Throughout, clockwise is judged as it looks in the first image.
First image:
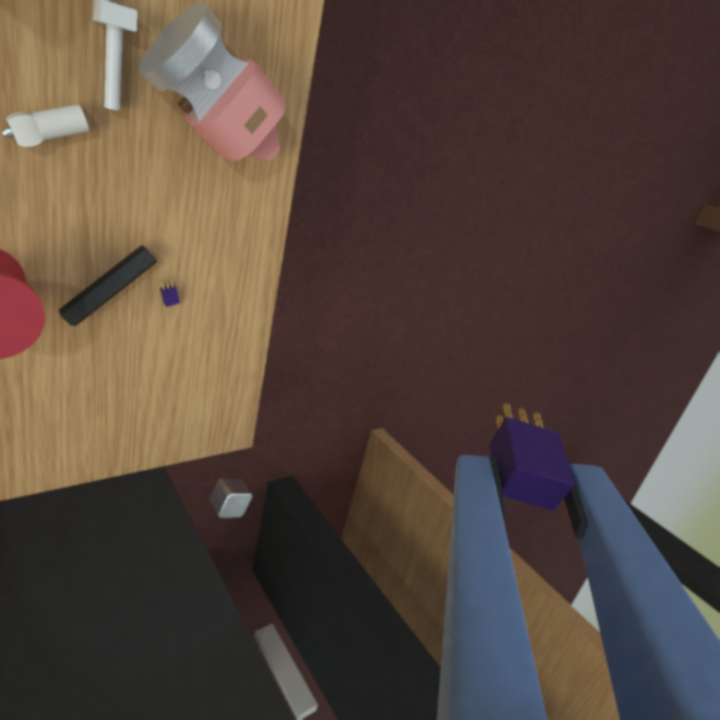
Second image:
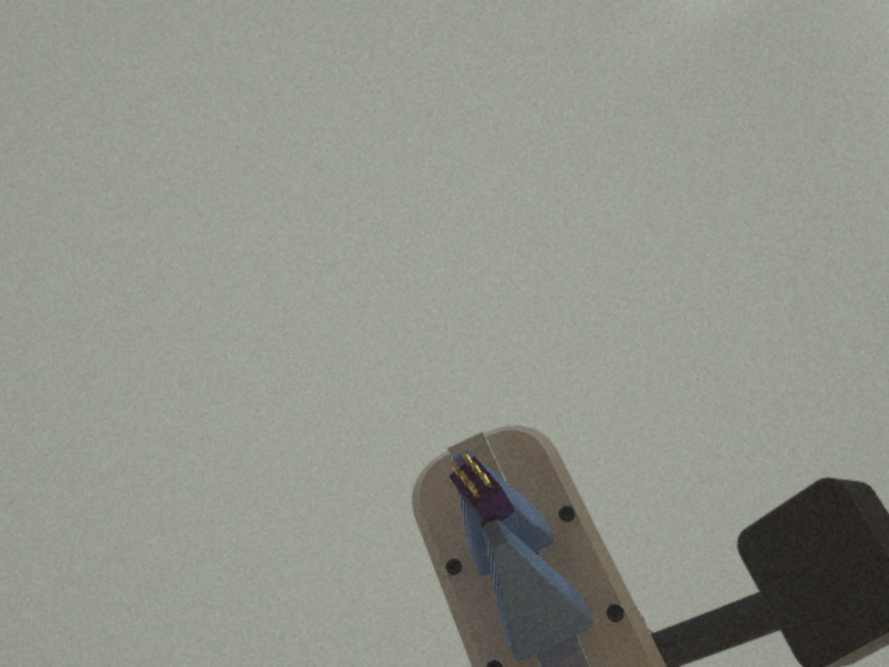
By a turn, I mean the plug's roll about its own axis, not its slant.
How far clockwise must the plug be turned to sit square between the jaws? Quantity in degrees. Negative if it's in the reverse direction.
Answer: -15
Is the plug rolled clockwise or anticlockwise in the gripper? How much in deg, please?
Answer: clockwise, 15 degrees
